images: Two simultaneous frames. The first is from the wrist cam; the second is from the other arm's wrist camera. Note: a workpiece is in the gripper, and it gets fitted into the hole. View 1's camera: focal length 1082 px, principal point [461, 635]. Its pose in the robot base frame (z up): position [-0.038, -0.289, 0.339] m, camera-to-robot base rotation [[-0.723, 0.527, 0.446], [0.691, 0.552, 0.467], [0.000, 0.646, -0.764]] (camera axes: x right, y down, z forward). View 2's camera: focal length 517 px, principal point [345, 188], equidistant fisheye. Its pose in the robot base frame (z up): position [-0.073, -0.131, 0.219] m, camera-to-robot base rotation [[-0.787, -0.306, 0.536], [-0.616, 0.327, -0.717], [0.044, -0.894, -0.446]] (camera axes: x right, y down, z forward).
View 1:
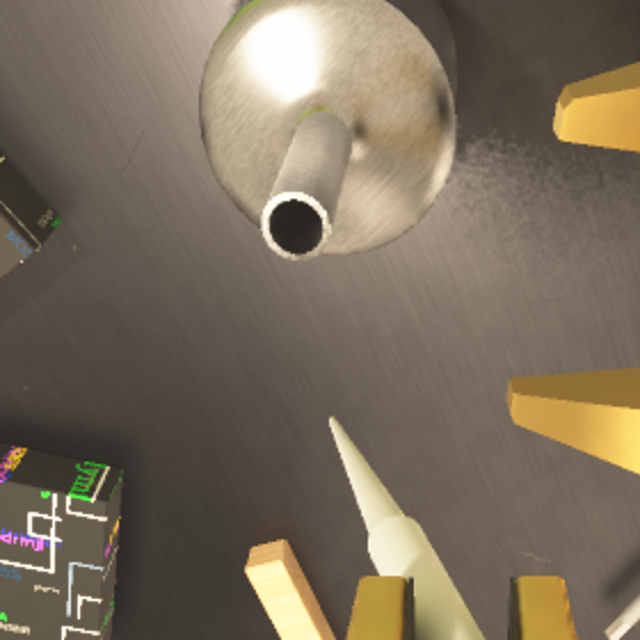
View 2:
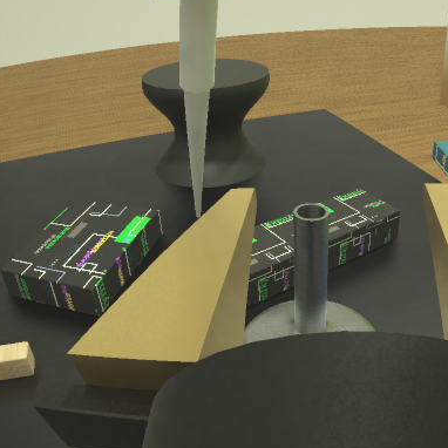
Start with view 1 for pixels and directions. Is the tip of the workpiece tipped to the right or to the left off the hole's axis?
left
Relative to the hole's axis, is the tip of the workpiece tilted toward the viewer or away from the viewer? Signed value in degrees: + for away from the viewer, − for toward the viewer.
11
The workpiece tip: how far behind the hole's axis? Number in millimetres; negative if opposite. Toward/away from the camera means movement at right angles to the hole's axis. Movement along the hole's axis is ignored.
38.0
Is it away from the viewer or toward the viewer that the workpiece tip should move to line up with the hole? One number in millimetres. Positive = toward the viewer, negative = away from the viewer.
38.0
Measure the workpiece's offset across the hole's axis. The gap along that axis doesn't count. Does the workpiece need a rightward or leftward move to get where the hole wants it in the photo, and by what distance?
Leftward, 16.2 mm
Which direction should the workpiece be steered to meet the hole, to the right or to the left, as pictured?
It should be steered to the left.
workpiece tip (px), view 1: [332, 420]
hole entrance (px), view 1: [295, 227]
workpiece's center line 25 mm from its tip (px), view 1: [357, 468]
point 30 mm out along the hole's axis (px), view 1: [275, 289]
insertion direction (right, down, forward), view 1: [0.00, -0.65, 0.76]
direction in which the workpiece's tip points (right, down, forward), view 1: [-0.30, -0.54, 0.79]
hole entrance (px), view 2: [311, 211]
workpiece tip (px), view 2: [198, 215]
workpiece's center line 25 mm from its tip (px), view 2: [197, 163]
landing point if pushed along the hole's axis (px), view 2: [198, 220]
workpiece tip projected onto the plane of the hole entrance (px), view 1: [332, 416]
